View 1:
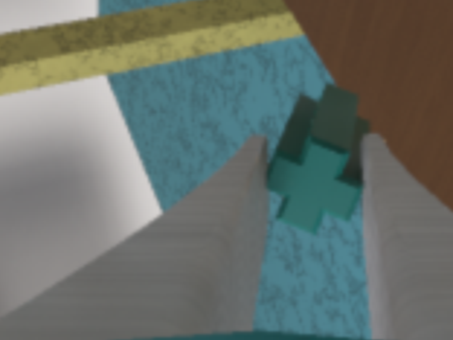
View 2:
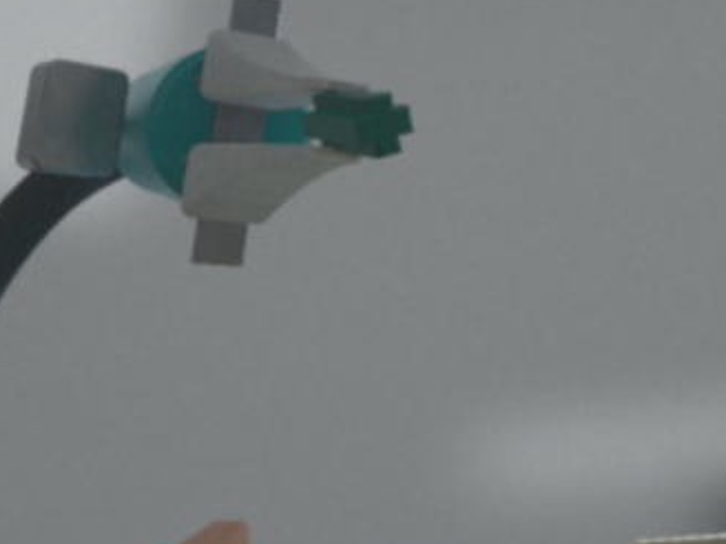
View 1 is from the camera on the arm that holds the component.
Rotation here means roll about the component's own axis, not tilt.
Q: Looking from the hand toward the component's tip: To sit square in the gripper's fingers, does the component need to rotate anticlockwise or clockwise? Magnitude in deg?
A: Anticlockwise, 22 deg
